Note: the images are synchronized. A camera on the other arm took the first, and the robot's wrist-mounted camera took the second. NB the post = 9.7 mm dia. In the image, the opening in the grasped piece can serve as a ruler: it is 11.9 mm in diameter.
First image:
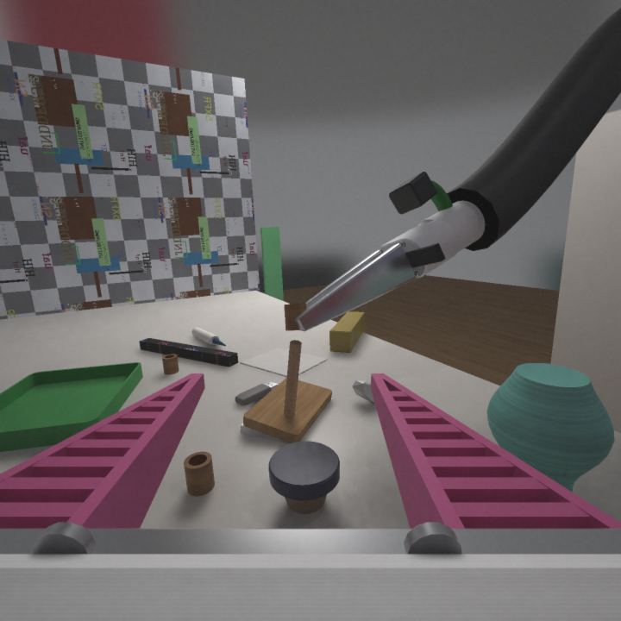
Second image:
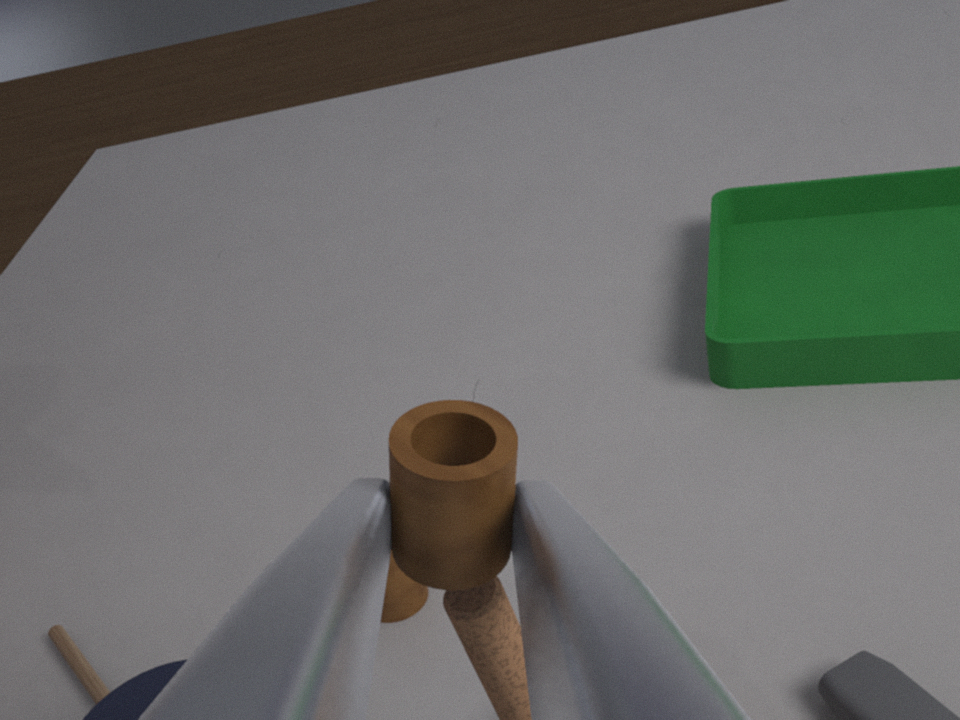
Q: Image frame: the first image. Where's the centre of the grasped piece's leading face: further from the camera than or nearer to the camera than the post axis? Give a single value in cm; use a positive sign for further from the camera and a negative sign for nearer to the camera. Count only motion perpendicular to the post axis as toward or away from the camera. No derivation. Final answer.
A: +0.01

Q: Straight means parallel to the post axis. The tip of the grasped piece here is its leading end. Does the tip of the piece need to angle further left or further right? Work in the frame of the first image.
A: Further left

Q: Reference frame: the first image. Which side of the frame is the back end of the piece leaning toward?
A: Left

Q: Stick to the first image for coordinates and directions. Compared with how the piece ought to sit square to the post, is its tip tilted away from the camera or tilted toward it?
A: Toward it

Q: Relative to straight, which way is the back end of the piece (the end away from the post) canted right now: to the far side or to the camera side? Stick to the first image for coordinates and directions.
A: Far side
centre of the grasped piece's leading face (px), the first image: (296,329)
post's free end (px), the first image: (295,341)
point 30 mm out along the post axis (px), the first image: (299,306)
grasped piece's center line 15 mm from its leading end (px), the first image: (295,311)
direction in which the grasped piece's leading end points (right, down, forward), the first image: [0.07, 1.00, 0.00]
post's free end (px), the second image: (470,591)
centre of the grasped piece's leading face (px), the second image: (451,547)
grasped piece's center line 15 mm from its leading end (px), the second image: (452,470)
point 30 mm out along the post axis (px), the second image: (406,453)
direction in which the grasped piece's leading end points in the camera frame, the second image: [-0.03, 0.83, 0.56]
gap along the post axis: 1.03 cm
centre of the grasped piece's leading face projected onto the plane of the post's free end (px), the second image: (472,590)
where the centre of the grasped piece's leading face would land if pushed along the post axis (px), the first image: (295,341)

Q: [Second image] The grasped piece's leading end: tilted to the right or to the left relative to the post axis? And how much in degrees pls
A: 18° left

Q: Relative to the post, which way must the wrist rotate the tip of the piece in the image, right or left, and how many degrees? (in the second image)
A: Right, 18 degrees

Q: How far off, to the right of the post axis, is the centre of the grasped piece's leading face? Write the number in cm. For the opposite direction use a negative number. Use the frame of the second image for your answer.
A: +0.02
